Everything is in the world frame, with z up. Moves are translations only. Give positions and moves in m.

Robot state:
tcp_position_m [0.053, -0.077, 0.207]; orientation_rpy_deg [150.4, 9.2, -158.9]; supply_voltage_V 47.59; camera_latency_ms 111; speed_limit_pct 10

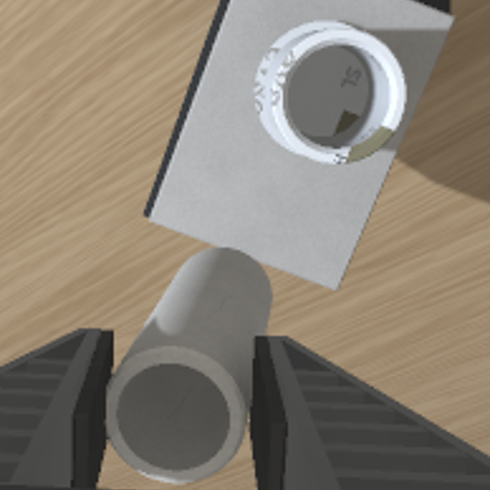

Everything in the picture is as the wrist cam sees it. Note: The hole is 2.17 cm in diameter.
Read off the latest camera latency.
111 ms
